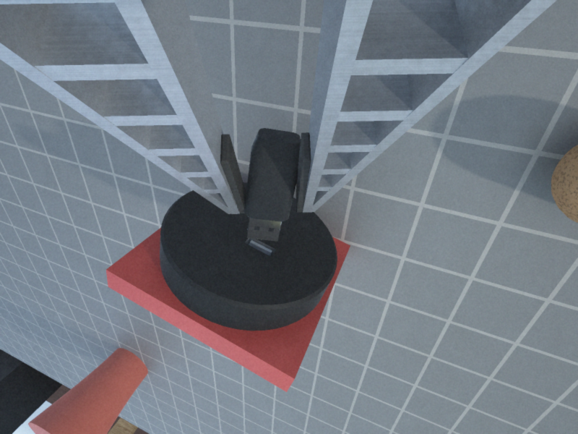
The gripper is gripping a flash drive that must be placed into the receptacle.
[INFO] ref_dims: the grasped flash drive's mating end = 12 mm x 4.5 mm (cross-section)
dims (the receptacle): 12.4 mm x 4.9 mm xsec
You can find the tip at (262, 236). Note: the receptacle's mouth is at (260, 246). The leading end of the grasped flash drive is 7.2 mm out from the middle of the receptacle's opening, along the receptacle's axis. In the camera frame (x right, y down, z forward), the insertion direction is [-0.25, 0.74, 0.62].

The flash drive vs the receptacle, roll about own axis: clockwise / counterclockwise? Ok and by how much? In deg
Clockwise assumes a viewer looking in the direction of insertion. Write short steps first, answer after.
Across its tip, its midline runs from (246, 234) to (277, 237)
Matched to the receptacle, that would run from (248, 230) to (276, 242)
So it's rolled about 25° counterclockwise
So: 25° counterclockwise
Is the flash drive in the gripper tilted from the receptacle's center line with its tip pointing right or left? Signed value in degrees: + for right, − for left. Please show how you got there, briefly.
Tip at (262, 236)
30 mm back along its center line: (273, 169)
If it were straight, that would be at (281, 171)
The difference has a component of 8.1 px left
At about 3.03 px/mm, that's 8.1 / 3.03 = 2.7 mm
Its rear end leans asin(2.7 / 30) = 5° that way, so its tip points right
So: 5
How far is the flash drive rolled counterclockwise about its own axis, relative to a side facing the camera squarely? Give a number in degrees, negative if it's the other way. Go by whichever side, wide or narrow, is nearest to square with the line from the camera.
5
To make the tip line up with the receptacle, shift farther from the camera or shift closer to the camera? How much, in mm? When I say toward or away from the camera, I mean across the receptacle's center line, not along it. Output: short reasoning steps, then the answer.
Tip at (262, 236), receptacle at (260, 246)
Gap along the axis ≈ 7.2 mm
Pushed straight in, it lands at (258, 249)
Its miss has a component of 3.3 px closer to the camera
Scale that way ≈ 1.73 px/mm
Offset = 3.3 / 1.73 = 1.9 mm
So: 1.9 mm farther
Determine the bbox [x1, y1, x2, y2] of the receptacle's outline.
[244, 236, 276, 256]
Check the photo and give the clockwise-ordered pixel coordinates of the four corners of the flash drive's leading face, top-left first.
(247, 230), (277, 234), (277, 241), (246, 238)
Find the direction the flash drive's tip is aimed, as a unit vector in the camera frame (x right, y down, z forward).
[-0.17, 0.76, 0.63]
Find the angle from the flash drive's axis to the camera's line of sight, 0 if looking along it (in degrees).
48
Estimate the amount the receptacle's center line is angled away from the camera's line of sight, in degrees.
46
